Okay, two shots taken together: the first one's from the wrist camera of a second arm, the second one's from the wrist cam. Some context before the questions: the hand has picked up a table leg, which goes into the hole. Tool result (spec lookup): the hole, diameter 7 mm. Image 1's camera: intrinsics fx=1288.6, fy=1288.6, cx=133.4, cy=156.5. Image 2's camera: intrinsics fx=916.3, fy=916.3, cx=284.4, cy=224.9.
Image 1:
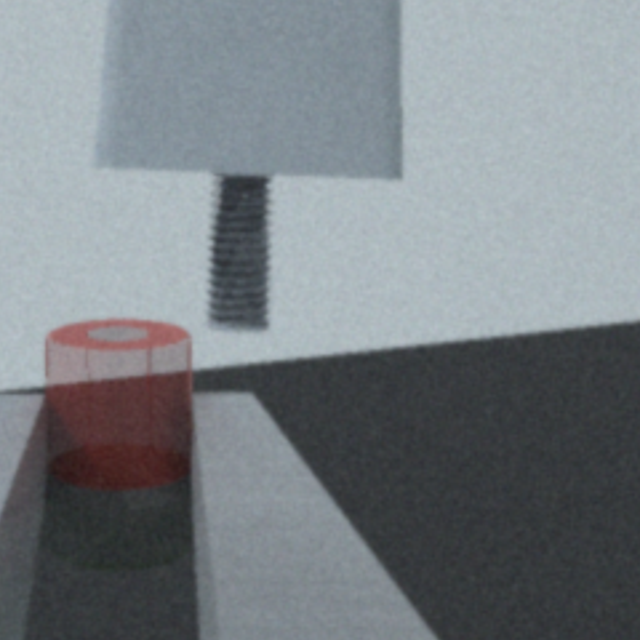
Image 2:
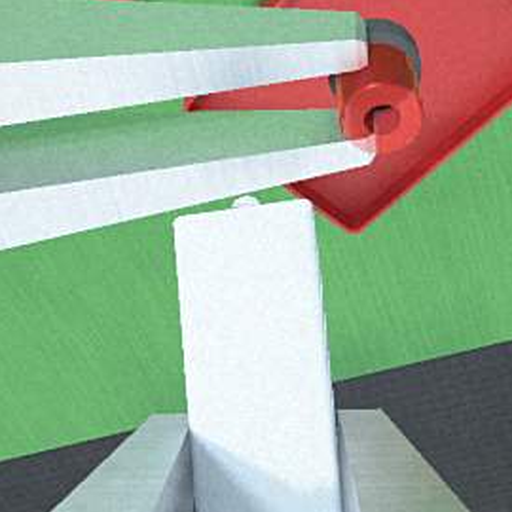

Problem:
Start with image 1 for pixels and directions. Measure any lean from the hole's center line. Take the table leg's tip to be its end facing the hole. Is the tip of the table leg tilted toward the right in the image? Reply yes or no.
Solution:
no
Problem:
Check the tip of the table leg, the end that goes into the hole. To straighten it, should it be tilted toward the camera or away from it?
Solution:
Away from it
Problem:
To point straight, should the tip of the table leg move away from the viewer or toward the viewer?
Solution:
away
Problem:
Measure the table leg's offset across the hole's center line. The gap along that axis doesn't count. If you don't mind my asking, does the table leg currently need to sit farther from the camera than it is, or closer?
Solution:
farther
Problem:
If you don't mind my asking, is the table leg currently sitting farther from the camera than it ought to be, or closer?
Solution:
closer
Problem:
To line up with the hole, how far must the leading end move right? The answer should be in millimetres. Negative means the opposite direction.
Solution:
-11.7
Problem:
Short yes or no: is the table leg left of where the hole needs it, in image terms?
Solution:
No
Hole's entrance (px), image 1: (118, 333)
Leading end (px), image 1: (237, 327)
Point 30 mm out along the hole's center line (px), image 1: (115, 63)
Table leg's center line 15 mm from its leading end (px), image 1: (243, 159)
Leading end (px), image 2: (246, 206)
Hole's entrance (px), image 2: (382, 120)
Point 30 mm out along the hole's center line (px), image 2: (398, 222)
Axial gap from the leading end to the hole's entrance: 7.0 mm
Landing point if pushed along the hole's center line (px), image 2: (247, 184)
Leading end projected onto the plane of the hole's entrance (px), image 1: (237, 404)
